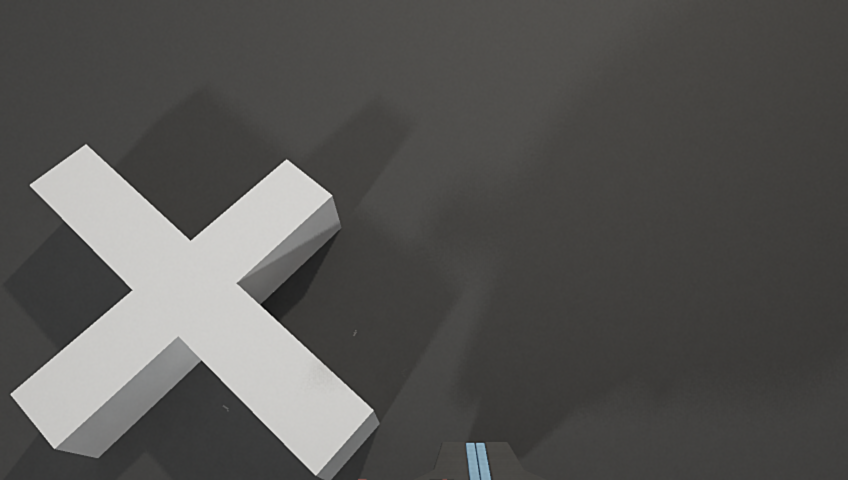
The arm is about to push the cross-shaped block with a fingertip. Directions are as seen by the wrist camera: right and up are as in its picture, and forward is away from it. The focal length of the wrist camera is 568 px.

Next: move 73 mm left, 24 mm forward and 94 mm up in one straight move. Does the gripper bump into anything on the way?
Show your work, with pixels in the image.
Path of the gripper's tip: (474, 468) to (185, 67)
Height above the table: 8 mm to 30 mm
After 15 mm, a finger hits the cross-shaped block at (372, 410).
Answer: Yes.

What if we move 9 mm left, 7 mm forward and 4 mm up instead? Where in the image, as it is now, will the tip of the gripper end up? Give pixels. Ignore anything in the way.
(430, 437)

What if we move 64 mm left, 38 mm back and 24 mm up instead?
(72, 408)
